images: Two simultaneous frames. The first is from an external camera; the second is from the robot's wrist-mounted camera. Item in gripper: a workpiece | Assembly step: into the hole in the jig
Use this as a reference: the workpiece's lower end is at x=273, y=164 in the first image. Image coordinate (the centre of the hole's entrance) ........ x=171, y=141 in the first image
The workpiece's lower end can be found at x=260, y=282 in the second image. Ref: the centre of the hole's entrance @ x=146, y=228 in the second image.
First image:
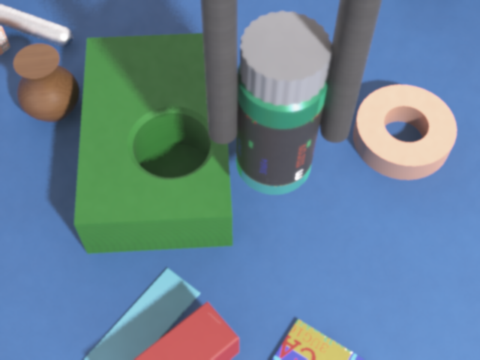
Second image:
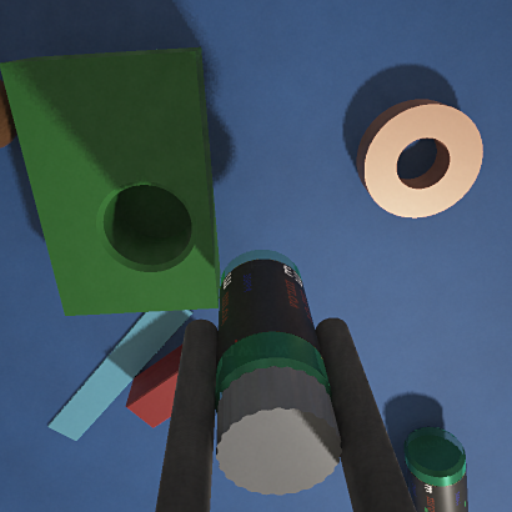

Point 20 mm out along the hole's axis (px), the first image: x=167, y=112
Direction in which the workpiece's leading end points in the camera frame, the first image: [-0.01, 0.50, 0.87]
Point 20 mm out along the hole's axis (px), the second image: x=135, y=255
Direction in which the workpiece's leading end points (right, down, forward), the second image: [-0.02, -0.42, 0.91]
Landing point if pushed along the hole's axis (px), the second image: x=259, y=269
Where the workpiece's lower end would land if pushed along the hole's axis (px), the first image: x=272, y=176
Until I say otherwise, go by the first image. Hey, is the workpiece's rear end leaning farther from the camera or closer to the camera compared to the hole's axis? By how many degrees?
1° closer
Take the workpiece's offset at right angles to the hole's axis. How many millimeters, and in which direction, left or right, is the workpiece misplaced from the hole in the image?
40.2 mm, right
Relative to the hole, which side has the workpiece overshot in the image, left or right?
Right
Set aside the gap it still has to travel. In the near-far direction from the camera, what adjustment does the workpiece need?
Move it farther from the camera.
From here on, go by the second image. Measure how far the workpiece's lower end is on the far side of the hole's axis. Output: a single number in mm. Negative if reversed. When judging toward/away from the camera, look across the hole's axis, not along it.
10.4
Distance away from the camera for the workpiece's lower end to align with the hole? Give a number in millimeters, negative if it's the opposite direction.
-10.4
